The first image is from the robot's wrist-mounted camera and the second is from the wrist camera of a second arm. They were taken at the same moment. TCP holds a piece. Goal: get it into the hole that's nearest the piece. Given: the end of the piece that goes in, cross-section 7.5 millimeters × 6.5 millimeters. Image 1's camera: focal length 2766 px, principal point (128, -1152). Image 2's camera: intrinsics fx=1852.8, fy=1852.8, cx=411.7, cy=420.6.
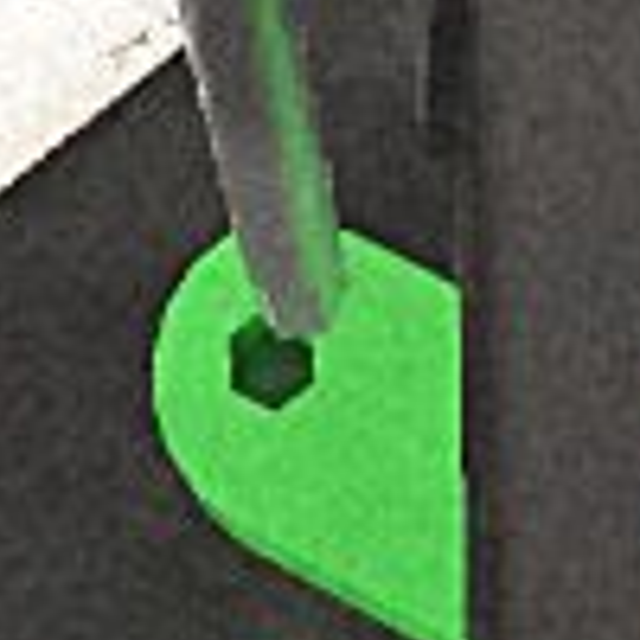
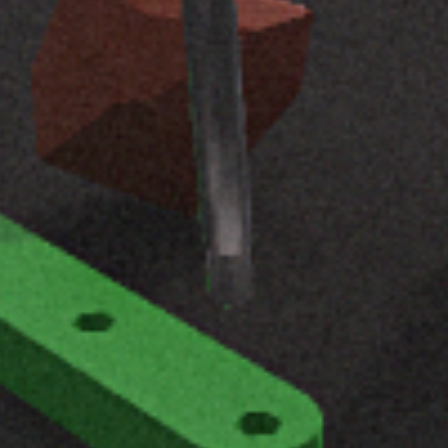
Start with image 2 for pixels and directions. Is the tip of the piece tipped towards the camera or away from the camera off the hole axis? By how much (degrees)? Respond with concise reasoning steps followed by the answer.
Tip at (231, 295)
30 mm back along its center line: (218, 125)
If it were straight, that would be at (228, 112)
The difference has a component of 10.5 px towards the camera
At about 2.73 px/mm, that's 10.5 / 2.73 = 3.8 mm
Its top leans asin(3.8 / 30) = 7° that way, so its tip points away from the camera
Answer: 7 deg away
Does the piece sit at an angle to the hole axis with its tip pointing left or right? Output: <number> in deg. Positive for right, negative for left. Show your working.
Tip at (231, 295)
30 mm back along its center line: (218, 125)
If it were straight, that would be at (228, 112)
The difference has a component of 10.4 px left
At about 6.97 px/mm, that's 10.4 / 6.97 = 1.5 mm
Its top leans asin(1.5 / 30) = 3° that way, so its tip points right
Answer: 3
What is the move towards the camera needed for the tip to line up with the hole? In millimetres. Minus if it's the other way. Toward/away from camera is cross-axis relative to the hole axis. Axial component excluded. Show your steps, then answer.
Tip at (231, 295), hole at (258, 423)
Gap along the axis ≈ 22.5 mm
Pushed straight in, it lands at (233, 419)
Its miss has a component of 4.3 px away from the camera
Scale that way ≈ 3.32 px/mm
Offset = 4.3 / 3.32 = 1.3 mm
Answer: 1.3
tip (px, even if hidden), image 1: (301, 292)
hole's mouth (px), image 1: (271, 358)
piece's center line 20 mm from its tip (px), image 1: (278, 188)
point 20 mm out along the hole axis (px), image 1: (250, 306)
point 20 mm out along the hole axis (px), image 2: (257, 313)
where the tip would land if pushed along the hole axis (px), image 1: (320, 352)
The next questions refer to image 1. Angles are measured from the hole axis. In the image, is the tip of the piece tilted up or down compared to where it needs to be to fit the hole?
down
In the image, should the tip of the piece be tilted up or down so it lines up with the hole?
up
